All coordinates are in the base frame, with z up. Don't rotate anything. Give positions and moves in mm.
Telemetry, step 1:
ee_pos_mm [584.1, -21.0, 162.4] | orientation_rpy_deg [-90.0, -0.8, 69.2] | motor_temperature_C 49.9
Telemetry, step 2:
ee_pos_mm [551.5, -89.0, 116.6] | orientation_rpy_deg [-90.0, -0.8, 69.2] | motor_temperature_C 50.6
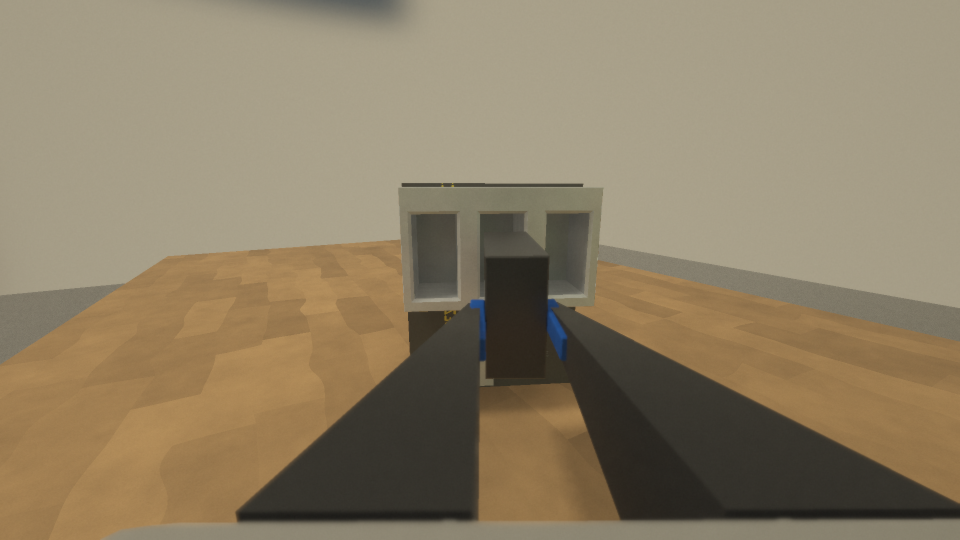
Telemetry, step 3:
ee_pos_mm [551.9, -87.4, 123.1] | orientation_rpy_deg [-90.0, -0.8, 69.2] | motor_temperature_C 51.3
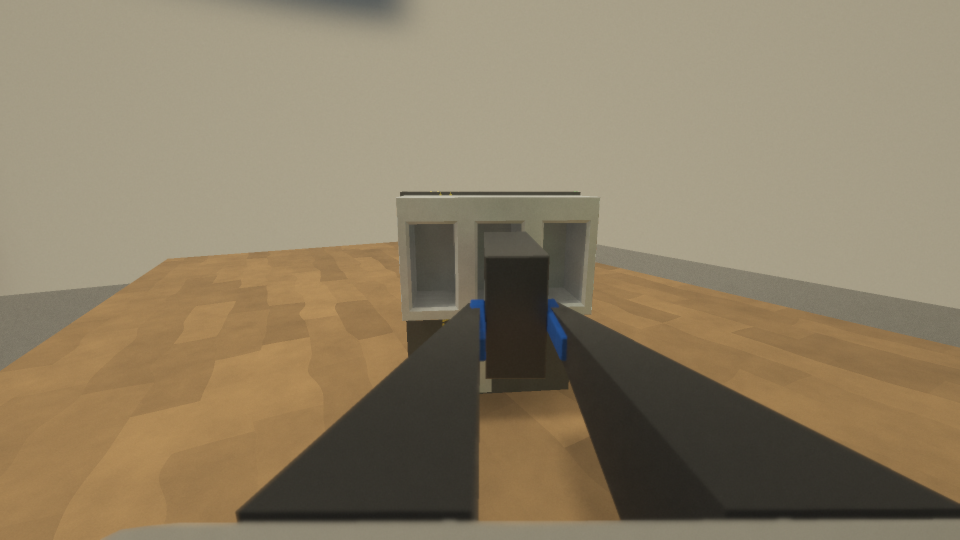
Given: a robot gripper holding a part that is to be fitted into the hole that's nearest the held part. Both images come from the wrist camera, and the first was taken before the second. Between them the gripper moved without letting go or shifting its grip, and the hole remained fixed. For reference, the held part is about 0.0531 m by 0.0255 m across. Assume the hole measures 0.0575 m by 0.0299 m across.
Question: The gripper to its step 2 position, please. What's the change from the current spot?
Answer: [-0.4, -1.6, -6.5]
